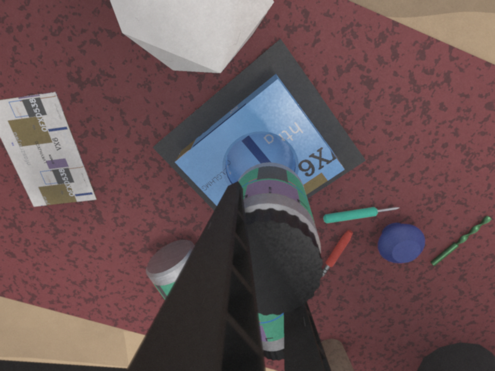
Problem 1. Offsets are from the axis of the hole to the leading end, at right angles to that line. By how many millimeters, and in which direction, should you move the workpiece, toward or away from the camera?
6 mm toward the camera

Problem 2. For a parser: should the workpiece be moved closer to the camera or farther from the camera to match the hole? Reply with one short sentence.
It should be moved closer to the camera.

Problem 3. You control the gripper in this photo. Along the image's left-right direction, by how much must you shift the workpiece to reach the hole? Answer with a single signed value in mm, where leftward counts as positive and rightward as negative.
+5 mm

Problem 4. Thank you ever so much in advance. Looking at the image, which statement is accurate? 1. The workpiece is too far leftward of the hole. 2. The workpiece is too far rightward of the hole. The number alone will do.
2

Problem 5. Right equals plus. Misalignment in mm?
5 mm

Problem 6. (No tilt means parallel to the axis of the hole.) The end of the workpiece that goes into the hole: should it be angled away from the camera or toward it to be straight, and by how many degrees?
Toward the camera, 8.2°

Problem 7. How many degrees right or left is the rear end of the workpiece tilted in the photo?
2.0° left.

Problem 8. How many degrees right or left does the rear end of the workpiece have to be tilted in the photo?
2.0° right.

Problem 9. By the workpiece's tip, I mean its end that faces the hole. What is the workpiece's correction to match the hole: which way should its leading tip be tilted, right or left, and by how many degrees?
Left, 2.0 degrees
